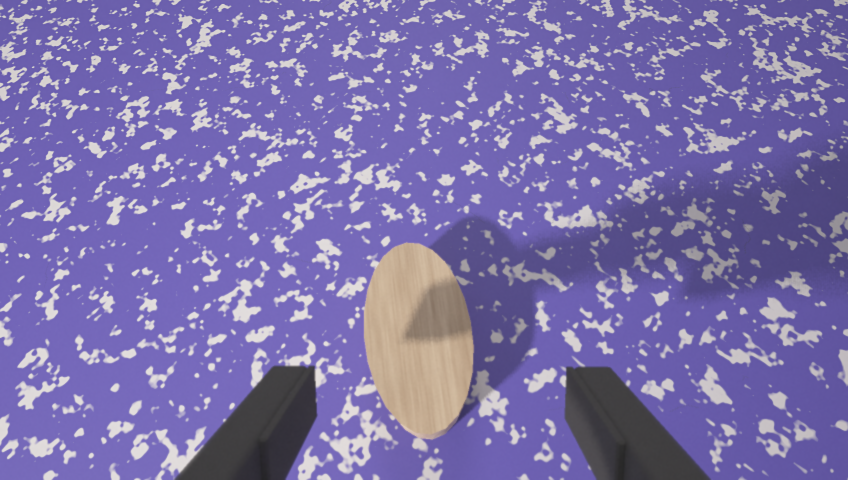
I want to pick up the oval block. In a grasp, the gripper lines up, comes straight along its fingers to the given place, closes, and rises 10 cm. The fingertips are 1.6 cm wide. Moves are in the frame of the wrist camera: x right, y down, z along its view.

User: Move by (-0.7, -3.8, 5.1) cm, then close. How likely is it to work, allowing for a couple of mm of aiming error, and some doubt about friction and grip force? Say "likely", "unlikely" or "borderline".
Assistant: unlikely

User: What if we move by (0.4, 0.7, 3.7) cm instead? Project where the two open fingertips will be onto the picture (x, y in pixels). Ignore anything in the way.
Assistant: (350, 375) and (544, 376)
